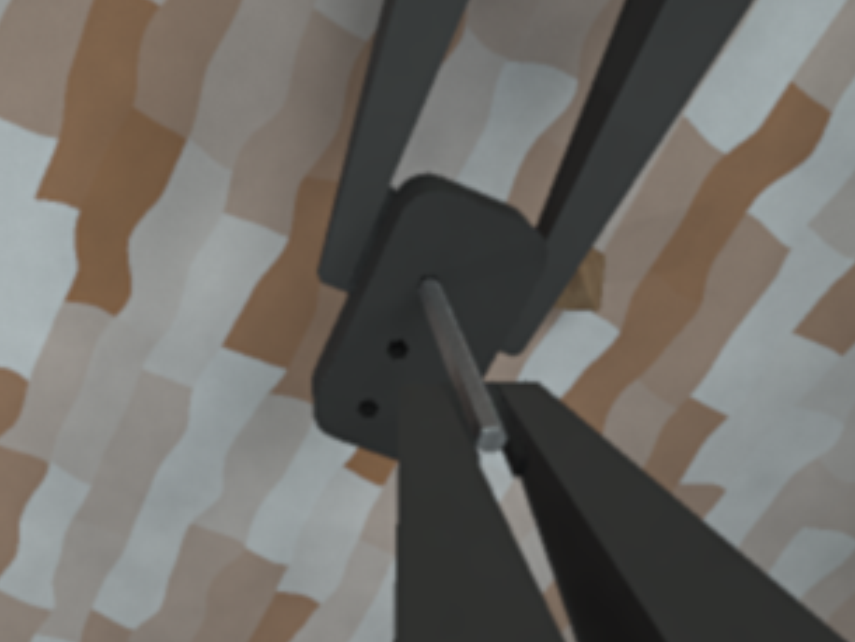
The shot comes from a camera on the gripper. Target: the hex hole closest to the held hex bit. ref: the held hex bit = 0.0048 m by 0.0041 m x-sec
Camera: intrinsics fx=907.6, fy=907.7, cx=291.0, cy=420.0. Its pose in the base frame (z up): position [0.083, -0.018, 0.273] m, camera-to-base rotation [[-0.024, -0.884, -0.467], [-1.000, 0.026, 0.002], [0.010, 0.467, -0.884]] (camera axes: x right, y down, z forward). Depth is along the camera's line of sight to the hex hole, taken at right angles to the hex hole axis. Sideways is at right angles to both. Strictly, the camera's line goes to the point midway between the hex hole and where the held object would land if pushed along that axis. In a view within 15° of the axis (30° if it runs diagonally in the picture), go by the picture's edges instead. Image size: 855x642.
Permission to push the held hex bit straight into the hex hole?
Yes. It's lined up and straight, so guide it straight in.

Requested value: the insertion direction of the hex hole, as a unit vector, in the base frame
[0.00, -0.01, -1.00]

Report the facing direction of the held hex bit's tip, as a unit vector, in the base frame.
[0.00, -0.01, -1.00]

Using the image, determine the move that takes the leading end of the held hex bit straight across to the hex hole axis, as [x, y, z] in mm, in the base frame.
[0.0, -0.1, 0.0]

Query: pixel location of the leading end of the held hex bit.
(429, 288)

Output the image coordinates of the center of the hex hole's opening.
(428, 286)

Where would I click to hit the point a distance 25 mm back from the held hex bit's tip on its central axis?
(447, 333)

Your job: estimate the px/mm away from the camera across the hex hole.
4.4

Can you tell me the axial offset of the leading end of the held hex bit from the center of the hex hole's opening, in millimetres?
1.3

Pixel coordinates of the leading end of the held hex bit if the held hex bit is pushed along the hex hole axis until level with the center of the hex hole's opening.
(428, 286)

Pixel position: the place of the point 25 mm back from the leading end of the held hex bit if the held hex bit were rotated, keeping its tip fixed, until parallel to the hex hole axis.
(447, 333)
